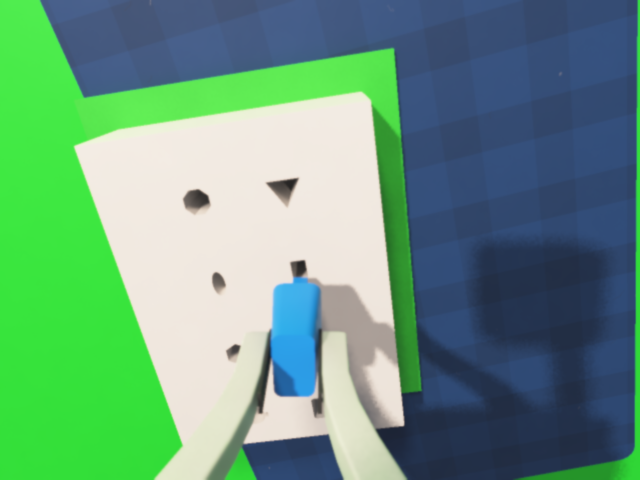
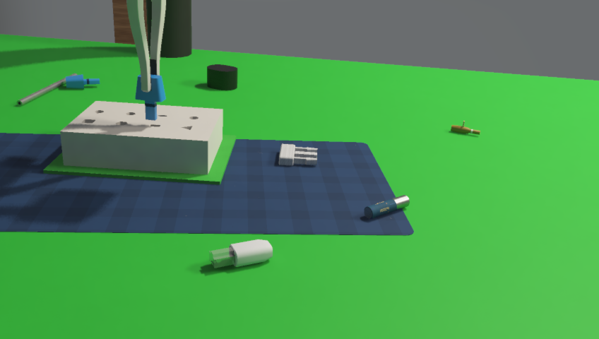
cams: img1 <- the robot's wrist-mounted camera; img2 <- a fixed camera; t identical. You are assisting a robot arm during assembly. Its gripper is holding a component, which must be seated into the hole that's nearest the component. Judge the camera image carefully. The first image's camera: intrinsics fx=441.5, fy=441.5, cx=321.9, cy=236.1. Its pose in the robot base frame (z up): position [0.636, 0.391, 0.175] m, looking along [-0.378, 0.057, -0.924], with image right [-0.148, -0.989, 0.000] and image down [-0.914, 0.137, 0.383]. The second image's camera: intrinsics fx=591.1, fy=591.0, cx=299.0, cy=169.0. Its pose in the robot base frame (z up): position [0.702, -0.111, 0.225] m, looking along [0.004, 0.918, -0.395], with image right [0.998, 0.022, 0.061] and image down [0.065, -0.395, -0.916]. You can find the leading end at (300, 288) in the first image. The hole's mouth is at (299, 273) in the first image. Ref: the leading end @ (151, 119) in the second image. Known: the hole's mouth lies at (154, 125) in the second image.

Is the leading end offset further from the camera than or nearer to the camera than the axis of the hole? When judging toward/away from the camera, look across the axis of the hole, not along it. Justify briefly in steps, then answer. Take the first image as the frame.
The first image: leading end at (300, 288), hole at (299, 273)
The second image: leading end at (151, 119), hole at (154, 125)
Let g be the gap along the axis, d the offset away from the first image's camera, and s the offset to the right in the first image
s ≈ 0.8 mm
In the first image it looks 5.3 mm out along the axis: 0.46 g + 0.89 d - 0.01 s = 5.3
In the second image it looks 5.9 mm out along the axis: 0.94 g + 0.16 d - 0.29 s = 5.9
Solving: g = 6.0 mm, d = 2.8 mm
Final answer: Further

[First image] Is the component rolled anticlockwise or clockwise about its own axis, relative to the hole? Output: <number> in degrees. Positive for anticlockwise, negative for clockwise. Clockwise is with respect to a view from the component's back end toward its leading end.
-9
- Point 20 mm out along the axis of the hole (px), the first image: (296, 302)
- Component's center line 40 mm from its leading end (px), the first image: (293, 364)
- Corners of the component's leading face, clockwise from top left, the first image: (293, 277), (307, 277), (308, 300), (294, 300)
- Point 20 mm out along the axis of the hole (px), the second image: (154, 105)
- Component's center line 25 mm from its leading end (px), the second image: (150, 93)
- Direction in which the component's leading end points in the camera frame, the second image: [-0.06, 0.92, 0.40]
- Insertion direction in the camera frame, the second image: [-0.06, 0.92, 0.40]
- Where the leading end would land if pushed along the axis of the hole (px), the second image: (151, 125)
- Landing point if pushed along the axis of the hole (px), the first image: (301, 280)

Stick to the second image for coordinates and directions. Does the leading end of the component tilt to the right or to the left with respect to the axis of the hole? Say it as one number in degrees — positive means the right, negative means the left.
0
